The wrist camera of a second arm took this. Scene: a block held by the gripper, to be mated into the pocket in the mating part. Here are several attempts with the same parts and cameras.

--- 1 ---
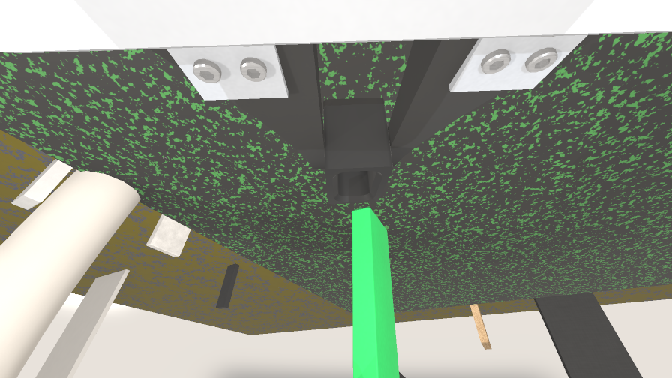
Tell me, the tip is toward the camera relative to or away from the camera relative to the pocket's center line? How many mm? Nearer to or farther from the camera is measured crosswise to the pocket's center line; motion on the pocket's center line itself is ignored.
Toward, 3.9 mm

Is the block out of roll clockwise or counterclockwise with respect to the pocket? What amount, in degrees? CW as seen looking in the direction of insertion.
Counterclockwise, 25°

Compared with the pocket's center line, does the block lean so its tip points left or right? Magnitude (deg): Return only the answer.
Right, 3°

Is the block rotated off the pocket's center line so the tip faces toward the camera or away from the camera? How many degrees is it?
Away, 11°
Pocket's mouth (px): [355, 188]
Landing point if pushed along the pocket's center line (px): [367, 183]

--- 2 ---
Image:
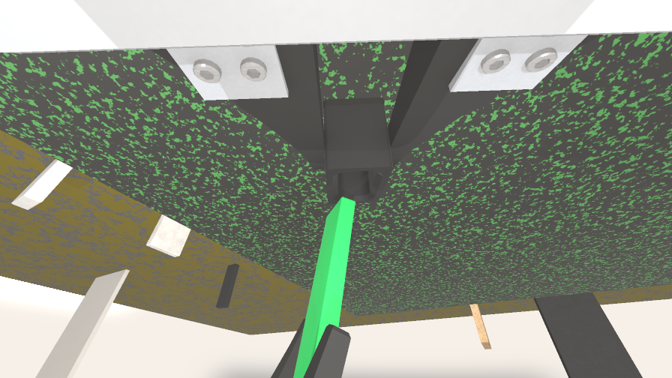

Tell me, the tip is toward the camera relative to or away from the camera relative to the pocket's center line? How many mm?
Away, 14.5 mm

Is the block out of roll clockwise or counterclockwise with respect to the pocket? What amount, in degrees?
Clockwise, 21°

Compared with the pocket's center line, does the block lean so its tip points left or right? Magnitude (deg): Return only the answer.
Right, 10°

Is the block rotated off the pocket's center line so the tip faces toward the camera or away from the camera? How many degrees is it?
Away, 16°

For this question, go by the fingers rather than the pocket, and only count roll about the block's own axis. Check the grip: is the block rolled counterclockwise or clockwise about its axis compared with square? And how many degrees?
Counterclockwise, 1°
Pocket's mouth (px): [355, 188]
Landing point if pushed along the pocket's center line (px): [340, 202]

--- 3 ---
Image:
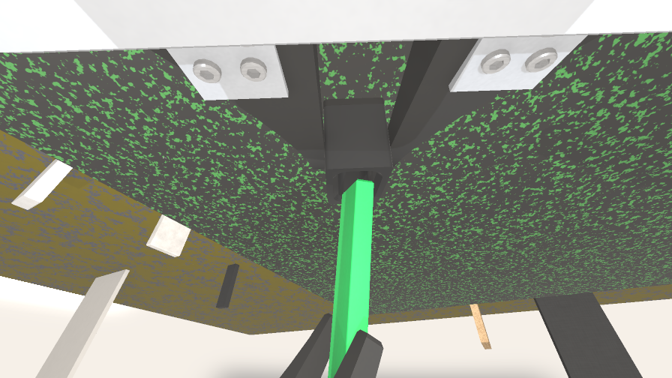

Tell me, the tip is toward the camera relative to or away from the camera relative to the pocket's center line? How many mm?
Toward, 4.4 mm

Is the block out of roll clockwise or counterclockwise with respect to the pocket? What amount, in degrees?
Clockwise, 14°

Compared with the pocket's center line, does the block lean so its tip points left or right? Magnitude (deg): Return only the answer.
Right, 7°

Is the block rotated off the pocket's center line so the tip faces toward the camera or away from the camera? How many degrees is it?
Toward, 4°

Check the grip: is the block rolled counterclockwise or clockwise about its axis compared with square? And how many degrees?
Counterclockwise, 10°
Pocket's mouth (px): [355, 188]
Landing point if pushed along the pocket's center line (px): [356, 183]

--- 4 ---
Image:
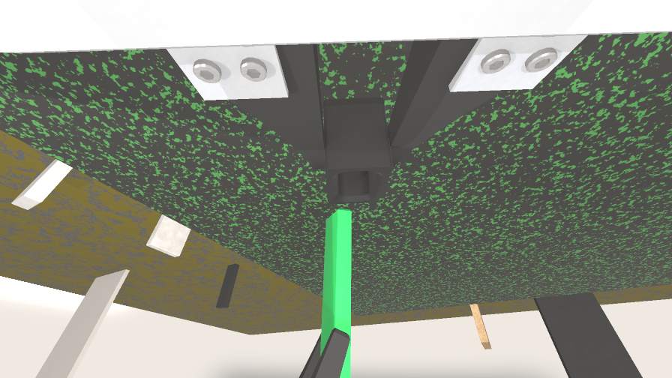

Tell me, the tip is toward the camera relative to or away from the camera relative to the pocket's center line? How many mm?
Away, 19.0 mm

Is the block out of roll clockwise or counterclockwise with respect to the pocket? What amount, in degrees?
Clockwise, 18°

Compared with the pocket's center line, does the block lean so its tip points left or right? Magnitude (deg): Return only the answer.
Right, 4°

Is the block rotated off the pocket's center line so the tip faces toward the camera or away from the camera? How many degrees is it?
Toward, 1°

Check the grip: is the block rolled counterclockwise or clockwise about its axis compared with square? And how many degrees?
Clockwise, 10°
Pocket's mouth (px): [355, 188]
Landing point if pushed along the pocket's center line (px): [337, 206]
